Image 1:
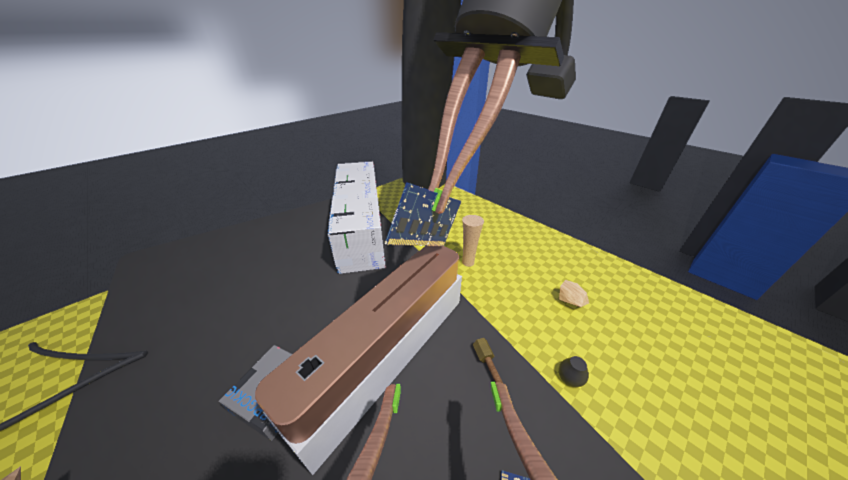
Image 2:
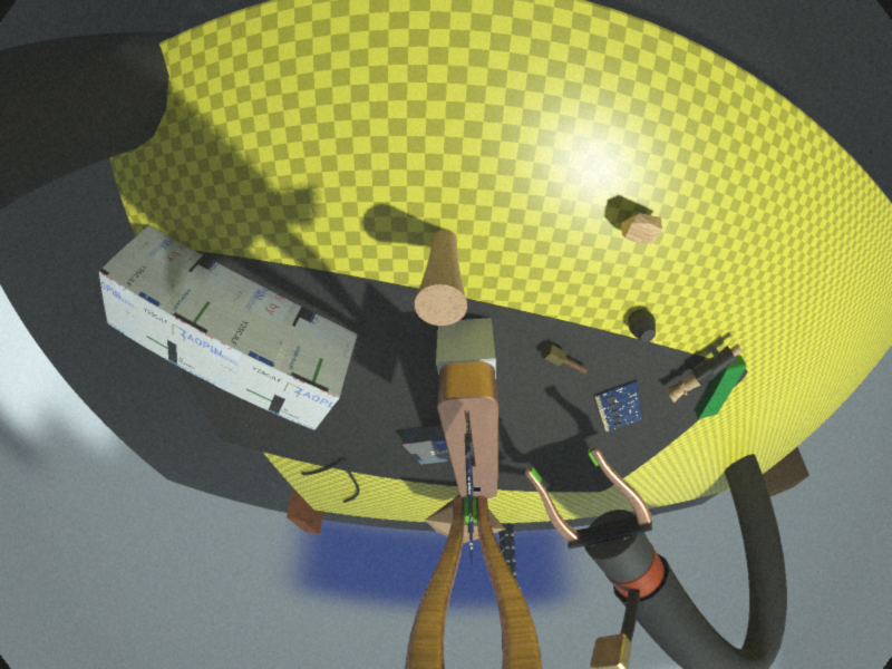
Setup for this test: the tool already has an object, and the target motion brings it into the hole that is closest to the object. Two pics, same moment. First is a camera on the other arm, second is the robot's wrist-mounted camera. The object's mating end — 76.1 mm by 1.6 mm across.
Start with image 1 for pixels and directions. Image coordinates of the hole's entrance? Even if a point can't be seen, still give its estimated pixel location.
(409, 279)
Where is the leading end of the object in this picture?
(418, 245)
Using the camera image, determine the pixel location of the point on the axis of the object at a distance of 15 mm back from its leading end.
(425, 226)
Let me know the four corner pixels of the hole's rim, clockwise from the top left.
(372, 309), (436, 253), (438, 254), (375, 311)
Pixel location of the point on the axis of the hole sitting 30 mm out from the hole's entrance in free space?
(407, 248)
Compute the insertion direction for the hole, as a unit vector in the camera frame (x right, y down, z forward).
[0.00, 0.80, 0.60]
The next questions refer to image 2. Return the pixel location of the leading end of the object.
(469, 469)
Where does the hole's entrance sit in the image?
(470, 442)
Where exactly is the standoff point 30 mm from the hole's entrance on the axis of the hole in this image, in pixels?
(471, 485)
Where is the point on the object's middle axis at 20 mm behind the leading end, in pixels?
(469, 490)
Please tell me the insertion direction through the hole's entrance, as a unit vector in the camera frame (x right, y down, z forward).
[0.02, -0.70, 0.72]
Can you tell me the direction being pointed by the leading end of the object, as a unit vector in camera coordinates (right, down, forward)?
[0.04, -0.21, 0.98]
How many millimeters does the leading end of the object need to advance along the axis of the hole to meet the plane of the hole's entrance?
25.0 mm
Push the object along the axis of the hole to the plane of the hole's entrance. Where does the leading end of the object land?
(468, 433)
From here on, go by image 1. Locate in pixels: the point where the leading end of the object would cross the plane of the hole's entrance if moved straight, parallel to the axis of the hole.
(419, 269)
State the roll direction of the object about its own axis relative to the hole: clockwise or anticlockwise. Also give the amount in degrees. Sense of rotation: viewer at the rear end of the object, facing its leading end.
2.6° clockwise
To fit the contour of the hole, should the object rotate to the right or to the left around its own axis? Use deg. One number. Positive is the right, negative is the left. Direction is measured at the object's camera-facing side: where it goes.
+2.6
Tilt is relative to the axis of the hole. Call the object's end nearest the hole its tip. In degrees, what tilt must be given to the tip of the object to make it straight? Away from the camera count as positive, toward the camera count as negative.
+24.0°
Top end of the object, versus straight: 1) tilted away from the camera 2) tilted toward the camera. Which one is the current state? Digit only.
1
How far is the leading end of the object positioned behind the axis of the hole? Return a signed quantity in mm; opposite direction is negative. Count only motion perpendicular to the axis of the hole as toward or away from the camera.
+10.4
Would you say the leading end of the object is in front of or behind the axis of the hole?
behind
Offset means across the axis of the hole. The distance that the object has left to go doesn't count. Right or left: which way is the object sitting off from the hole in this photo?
right
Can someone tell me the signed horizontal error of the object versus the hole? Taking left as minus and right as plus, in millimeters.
+8.1 mm
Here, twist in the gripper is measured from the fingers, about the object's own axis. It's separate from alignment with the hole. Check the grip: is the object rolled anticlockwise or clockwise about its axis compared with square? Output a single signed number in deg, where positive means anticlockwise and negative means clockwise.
0.0
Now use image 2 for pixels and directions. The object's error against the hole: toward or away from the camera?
Toward
